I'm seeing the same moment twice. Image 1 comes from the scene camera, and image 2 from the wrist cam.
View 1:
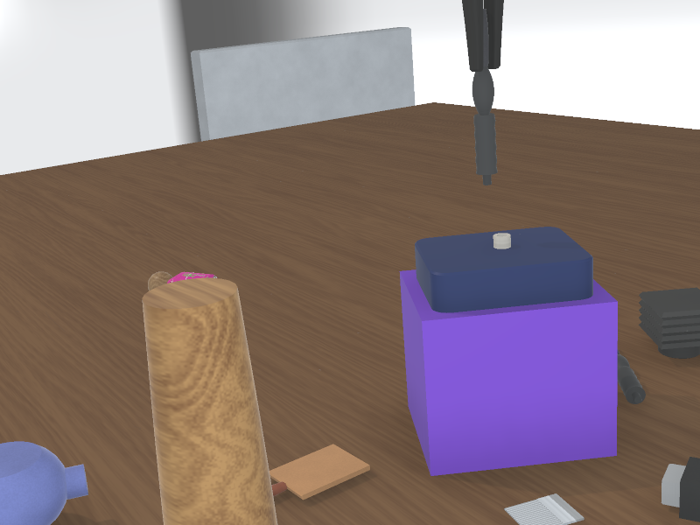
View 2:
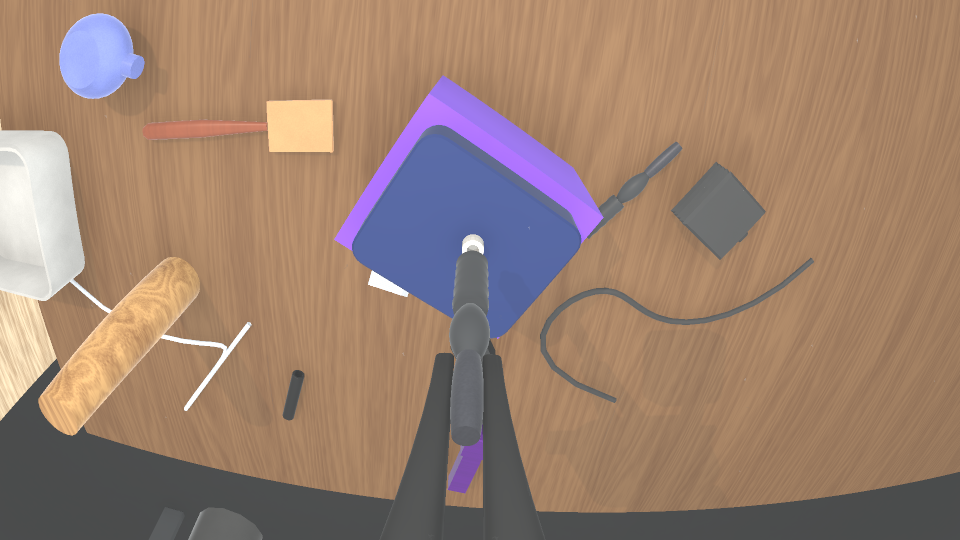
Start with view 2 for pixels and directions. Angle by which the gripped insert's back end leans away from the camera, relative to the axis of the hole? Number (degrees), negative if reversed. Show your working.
If it were straight, the gripped insert would be seen about 26° from end-on
It's seen about 25° from end-on
Its back end leans 26 - 25 = 1° towards the camera, so its tip points away from the camera
Answer: -1

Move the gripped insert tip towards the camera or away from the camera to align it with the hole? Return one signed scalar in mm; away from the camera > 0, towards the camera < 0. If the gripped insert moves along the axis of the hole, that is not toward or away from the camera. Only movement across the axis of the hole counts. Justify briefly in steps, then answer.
View 2: tip at [472, 257], hole at [472, 250]
View 1: tip at [487, 184], hole at [501, 235]
Let g be the gap along the axis, d the offset away from view 2's camera, and s the offset to the right in view 2
s ≈ 0.0 mm
In view 2 it looks 2.4 mm out along the axis: 0.42 g + 0.91 d = 2.4
In view 1 it looks 25.0 mm out along the axis: 0.96 g - 0.19 d + 0.2 s = 25.0
Solving: g = 24.3 mm, d = -8.6 mm
Answer: 8.6

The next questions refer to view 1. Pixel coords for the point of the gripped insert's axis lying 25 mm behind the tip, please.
[485, 133]

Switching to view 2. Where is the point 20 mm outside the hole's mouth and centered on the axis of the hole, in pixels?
[472, 274]

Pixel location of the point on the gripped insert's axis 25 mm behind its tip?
[471, 294]

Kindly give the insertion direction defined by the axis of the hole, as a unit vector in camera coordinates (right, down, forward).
[0.00, -0.46, 0.89]

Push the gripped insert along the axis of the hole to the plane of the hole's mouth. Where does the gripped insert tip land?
[473, 229]

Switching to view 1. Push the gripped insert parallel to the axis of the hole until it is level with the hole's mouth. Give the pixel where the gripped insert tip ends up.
[489, 232]
